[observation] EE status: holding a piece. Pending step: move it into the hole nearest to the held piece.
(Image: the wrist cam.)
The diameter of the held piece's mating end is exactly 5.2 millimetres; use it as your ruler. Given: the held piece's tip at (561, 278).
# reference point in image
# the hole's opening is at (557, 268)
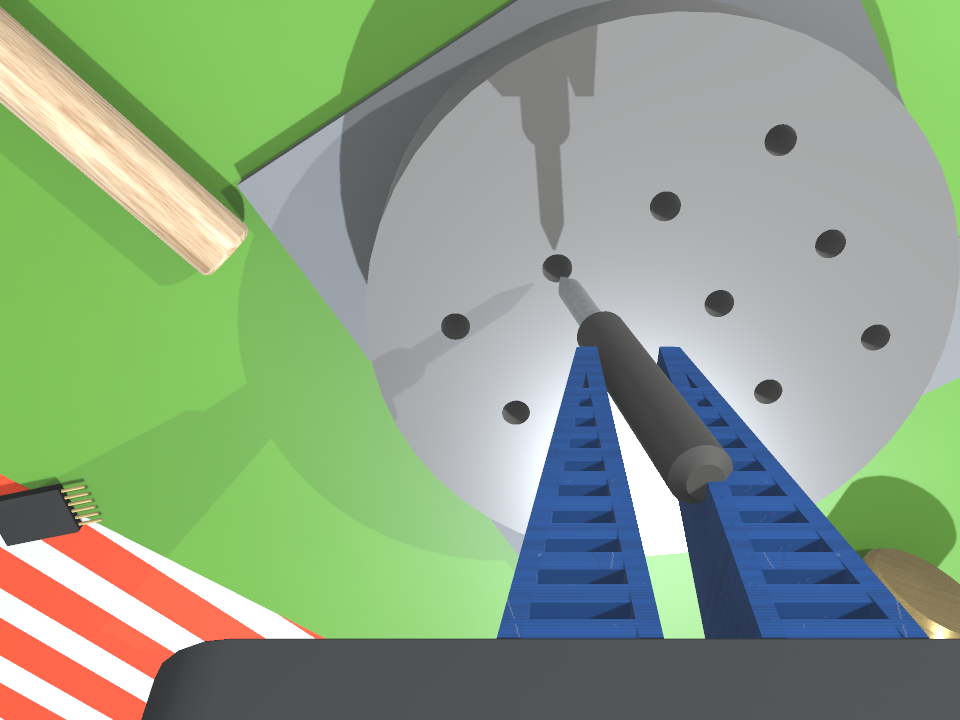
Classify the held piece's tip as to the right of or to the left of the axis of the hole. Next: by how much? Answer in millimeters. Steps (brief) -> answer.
Tip at (561, 278), hole at (557, 268)
Gap along the axis ≈ 6.1 mm
Pushed straight in, it lands at (559, 268)
Its miss has a component of 2.3 px to the right
Scale that way ≈ 4.36 px/mm
Offset = 2.3 / 4.36 = 0.5 mm
=> Right, 0.5 mm

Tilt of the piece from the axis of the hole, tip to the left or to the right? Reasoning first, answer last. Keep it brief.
Tip at (561, 278)
50 mm back along its center line: (627, 372)
If it were straight, that would be at (583, 383)
The difference has a component of 45.6 px to the right
At about 5.71 px/mm, that's 45.6 / 5.71 = 8.0 mm
Its tail end leans asin(8.0 / 50) = 9° that way, so its tip points to the left
=> Left

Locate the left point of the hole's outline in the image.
(542, 271)

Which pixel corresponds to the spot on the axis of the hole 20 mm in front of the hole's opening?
(564, 302)

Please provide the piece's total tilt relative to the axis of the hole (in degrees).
9°
